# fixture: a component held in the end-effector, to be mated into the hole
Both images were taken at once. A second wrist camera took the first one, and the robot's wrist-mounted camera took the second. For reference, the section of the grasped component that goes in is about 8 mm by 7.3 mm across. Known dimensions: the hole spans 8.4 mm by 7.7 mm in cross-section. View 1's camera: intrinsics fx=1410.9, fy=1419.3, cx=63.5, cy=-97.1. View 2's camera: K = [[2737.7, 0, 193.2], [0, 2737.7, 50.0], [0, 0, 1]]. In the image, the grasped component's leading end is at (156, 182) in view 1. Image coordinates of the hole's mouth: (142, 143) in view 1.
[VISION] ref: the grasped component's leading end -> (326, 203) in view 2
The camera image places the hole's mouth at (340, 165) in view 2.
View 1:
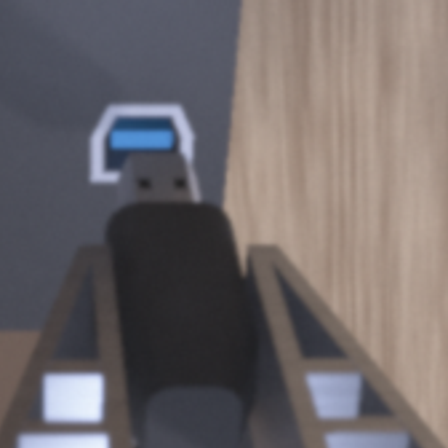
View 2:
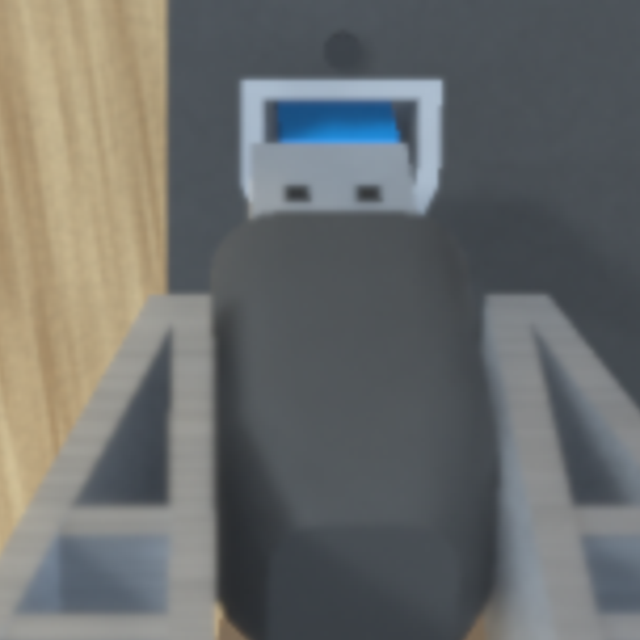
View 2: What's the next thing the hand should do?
Tilt the component's back end 5° to the near side, pivoting on its tip. Move the component 1.0 mm right. Then slide it straight in.

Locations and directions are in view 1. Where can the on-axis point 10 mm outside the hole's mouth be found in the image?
(149, 206)

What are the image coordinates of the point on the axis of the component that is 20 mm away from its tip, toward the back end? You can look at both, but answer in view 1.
(175, 309)

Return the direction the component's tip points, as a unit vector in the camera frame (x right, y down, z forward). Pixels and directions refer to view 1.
[-0.03, -0.39, 0.92]

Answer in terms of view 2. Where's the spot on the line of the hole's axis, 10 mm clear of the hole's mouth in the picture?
(350, 240)

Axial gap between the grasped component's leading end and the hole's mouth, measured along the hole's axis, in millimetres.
5.9 mm

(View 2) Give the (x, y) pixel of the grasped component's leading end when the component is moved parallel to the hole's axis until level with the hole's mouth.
(321, 160)

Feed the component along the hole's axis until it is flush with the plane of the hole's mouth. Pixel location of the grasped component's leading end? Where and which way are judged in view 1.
(151, 146)

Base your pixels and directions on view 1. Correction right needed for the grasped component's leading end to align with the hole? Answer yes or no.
no
